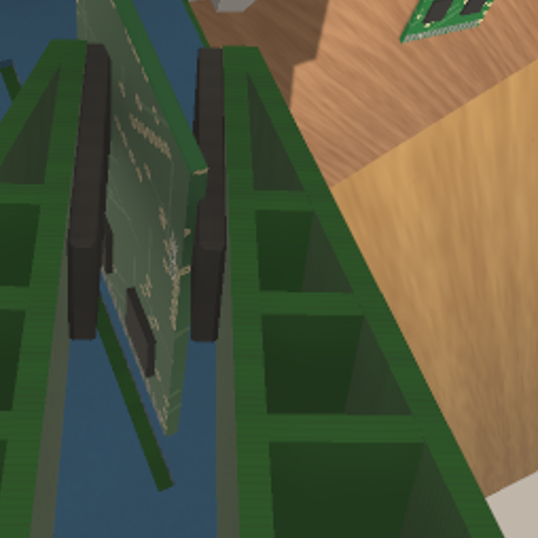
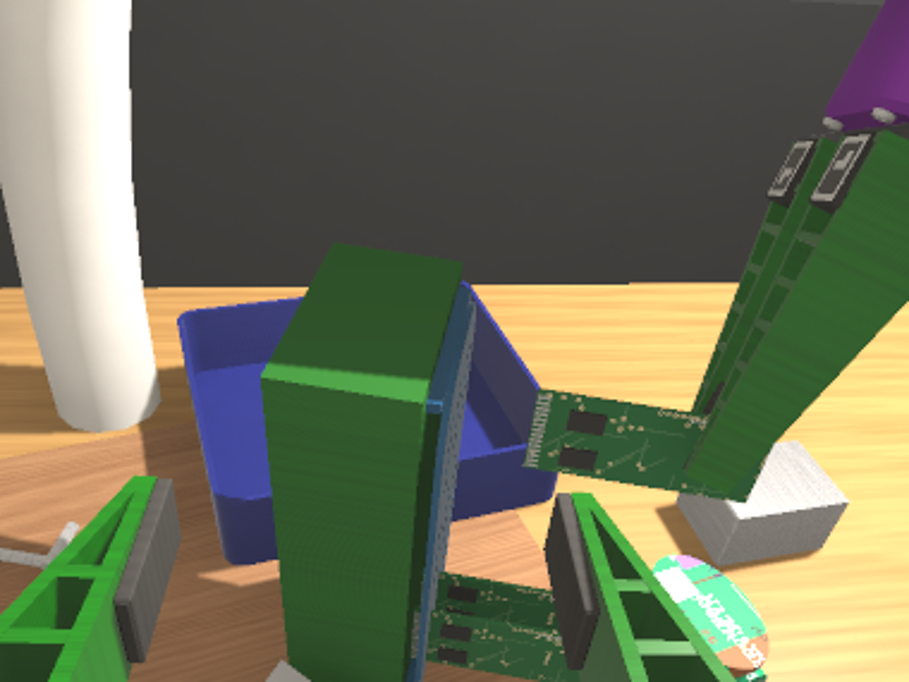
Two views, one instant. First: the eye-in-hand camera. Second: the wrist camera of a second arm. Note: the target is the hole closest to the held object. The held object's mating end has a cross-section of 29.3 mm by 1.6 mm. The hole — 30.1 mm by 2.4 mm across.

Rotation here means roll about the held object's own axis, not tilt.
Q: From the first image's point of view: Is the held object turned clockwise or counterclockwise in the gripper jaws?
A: counterclockwise

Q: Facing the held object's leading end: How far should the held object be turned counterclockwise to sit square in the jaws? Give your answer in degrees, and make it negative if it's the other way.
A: 23

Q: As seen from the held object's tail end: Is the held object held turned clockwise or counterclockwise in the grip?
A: counterclockwise
